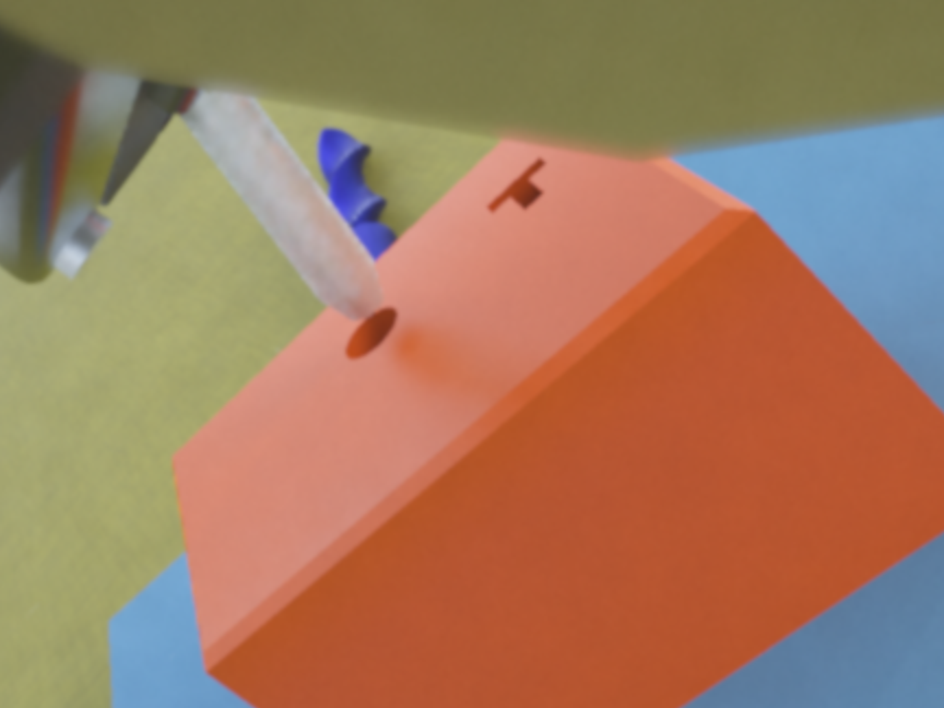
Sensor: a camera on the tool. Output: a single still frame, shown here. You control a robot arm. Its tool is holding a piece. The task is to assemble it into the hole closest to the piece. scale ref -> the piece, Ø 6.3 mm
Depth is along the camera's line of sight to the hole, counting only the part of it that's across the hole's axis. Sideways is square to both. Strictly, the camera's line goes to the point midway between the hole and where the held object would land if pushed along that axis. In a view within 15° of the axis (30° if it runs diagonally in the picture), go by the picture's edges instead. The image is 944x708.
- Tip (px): (367, 308)
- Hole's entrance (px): (370, 333)
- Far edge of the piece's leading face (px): (361, 303)
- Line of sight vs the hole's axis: 64°
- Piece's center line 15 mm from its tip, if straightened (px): (260, 213)

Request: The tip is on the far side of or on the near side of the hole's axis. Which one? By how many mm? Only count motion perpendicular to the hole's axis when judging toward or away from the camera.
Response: 1.2 mm to the near side

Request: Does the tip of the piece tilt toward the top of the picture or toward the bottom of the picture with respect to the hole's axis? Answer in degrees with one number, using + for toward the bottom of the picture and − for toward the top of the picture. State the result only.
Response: 10

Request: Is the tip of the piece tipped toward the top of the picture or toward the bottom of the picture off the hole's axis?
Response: Down

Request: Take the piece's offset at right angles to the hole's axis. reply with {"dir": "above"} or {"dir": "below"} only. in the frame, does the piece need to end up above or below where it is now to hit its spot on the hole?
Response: {"dir": "below"}
